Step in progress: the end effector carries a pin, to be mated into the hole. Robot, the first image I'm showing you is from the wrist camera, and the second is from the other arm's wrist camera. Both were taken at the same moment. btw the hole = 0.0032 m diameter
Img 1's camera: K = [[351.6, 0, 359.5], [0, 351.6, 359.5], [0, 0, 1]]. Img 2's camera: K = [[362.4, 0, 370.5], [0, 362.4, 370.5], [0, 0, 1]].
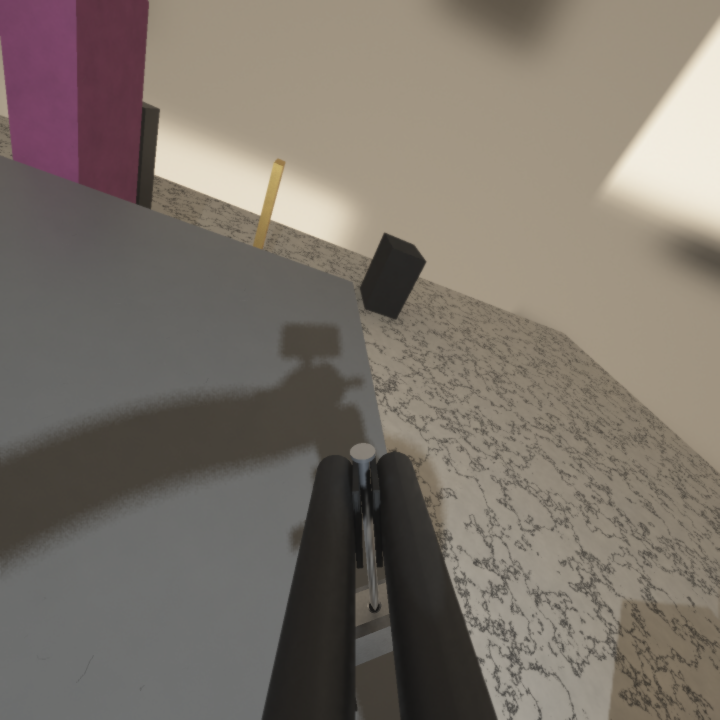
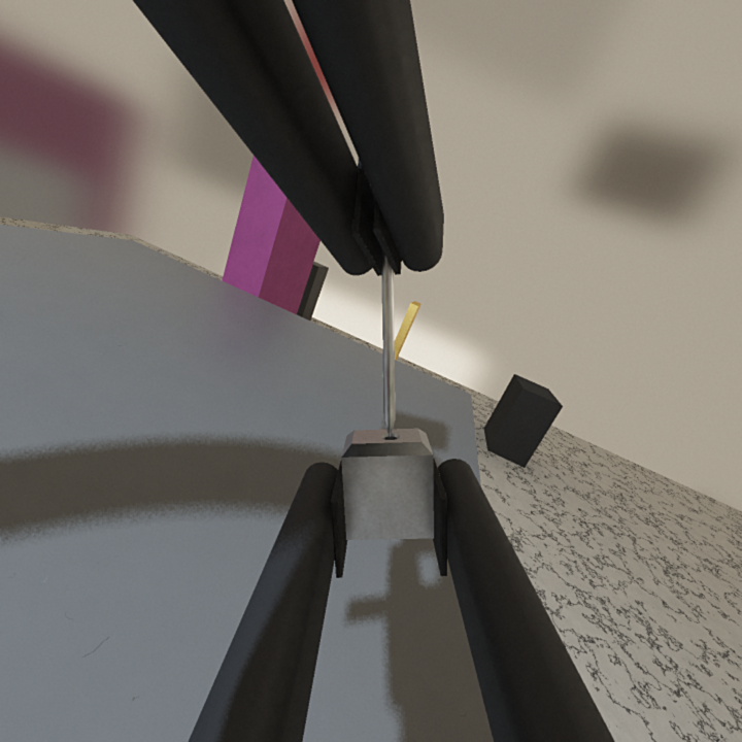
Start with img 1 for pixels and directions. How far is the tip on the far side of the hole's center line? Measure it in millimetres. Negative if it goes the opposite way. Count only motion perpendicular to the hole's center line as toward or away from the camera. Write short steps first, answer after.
Img 1: tip at x=375, y=609, hole at x=374, y=605
Img 2: tip at x=389, y=436, hole at x=390, y=436
Let g be the gap along the axis, d the offset away from img 1's camera, and s the offset to the right in img 1
s ≈ 0.2 mm
In img 1 it looks -1.2 mm out along the axis: 0.37 g + 0.93 d = -1.2
In img 2 it looks 0.0 mm out along the axis: 0.93 g + 0.36 d - 0.1 s = 0.0
Solving: g = 0.6 mm, d = -1.5 mm
Answer: -1.5
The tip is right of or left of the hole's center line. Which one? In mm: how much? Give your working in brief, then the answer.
Tip at x=375, y=609, hole at x=374, y=605
Gap along the axis ≈ 0.6 mm
Pushed straight in, it lands at x=375, y=610
Its miss has a component of 0.8 px right
Scale that way ≈ 3.35 px/mm
Offset = 0.8 / 3.35 = 0.2 mm
Answer: right, 0.2 mm
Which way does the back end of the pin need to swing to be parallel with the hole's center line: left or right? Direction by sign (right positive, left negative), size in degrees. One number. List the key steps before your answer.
Tip at x=375, y=609
50 mm back along its center line: x=364, y=480
If it were straight, that would be at x=370, y=508
The difference has a component of 4.9 px left
At about 4.41 px/mm, that's 4.9 / 4.41 = 1.1 mm
Its back end leans asin(1.1 / 50) = 1° that way, so its tip points right
Answer: 1
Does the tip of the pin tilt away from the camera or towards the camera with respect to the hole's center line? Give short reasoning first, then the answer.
Tip at x=375, y=609
50 mm back along its center line: x=364, y=480
If it were straight, that would be at x=370, y=508
The difference has a component of 29.3 px away from the camera
At about 3.83 px/mm, that's 29.3 / 3.83 = 7.7 mm
Its back end leans asin(7.7 / 50) = 9° that way, so its tip points towards the camera
Answer: towards
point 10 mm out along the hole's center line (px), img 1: x=373, y=589
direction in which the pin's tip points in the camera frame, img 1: [0.07, 0.91, 0.42]
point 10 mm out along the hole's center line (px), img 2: x=389, y=394
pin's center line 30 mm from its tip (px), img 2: x=387, y=302
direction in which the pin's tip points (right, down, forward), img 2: [0.02, 1.00, 0.05]
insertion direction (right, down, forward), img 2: [0.04, 0.98, 0.20]
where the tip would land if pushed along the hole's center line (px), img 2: x=389, y=439
